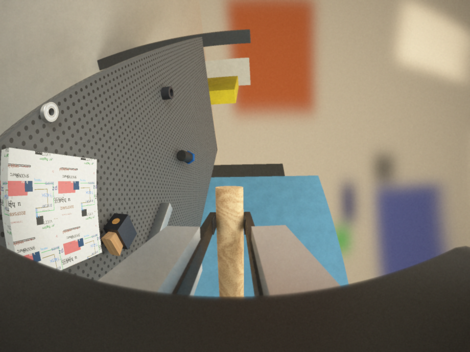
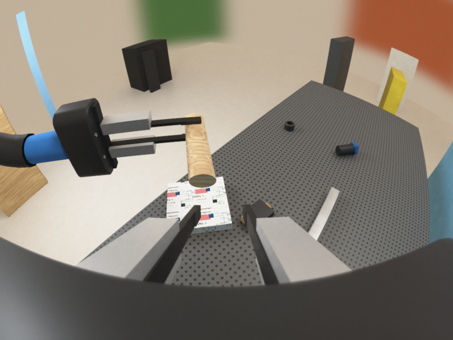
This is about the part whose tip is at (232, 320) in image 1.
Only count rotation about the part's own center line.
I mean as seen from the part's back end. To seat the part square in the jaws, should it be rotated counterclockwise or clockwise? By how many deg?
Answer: clockwise, 10 degrees
